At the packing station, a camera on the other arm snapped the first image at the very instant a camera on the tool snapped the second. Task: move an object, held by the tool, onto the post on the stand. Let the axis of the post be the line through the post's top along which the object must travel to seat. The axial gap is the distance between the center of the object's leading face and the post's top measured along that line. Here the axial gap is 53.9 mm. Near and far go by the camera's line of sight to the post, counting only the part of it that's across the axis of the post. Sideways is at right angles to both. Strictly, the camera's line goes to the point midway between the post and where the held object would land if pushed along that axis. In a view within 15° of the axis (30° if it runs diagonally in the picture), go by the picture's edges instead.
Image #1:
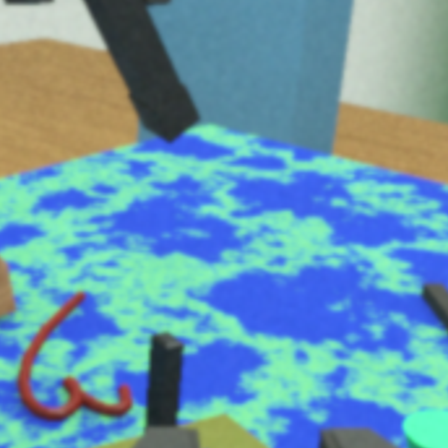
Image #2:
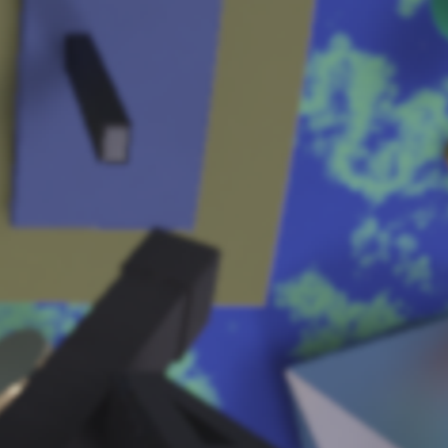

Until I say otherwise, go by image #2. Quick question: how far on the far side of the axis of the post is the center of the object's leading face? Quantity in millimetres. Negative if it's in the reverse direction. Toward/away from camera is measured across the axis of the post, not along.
-4
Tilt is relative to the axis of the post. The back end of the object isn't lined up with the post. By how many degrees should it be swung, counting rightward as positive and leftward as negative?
+33°
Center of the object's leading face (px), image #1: (172, 123)
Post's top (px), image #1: (167, 337)
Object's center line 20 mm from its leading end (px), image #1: (139, 56)
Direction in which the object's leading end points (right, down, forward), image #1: [0.38, 0.59, 0.71]
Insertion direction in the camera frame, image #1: [-0.05, 0.89, 0.45]
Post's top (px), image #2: (115, 145)
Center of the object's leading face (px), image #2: (182, 274)
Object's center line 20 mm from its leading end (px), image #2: (115, 358)
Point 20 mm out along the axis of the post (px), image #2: (134, 195)
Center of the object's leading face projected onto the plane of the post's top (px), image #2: (118, 118)
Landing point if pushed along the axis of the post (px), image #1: (157, 329)
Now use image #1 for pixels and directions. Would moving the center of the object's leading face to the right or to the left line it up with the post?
Right
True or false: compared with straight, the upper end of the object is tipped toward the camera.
True
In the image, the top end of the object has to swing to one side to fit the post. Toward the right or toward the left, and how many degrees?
Toward the right, 24°
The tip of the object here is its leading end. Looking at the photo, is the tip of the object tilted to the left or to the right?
To the right.
